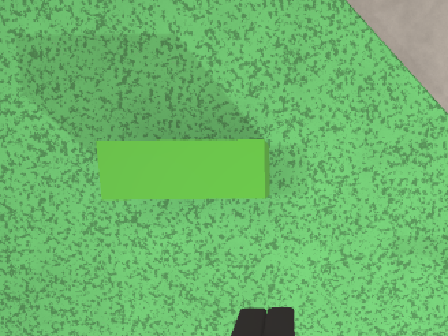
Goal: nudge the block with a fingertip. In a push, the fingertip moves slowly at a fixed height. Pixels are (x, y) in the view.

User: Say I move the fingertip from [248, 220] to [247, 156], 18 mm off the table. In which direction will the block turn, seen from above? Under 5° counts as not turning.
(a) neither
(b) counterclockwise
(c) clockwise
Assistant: b

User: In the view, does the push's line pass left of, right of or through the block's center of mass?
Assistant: Right of it

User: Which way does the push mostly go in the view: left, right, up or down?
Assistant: up
